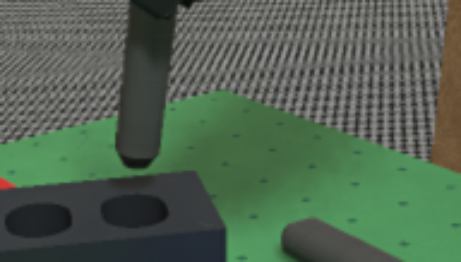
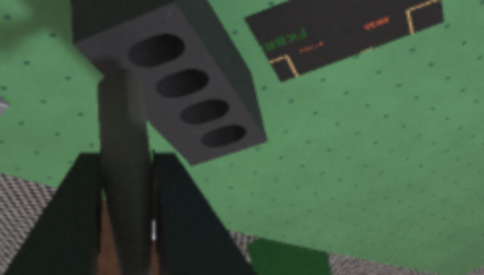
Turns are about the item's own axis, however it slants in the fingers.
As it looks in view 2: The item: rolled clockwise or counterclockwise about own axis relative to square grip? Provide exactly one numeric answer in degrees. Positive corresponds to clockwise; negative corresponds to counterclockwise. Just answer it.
-23
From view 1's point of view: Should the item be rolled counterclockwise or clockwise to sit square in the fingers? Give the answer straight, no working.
clockwise
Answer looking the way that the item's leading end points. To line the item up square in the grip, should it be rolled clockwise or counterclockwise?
clockwise
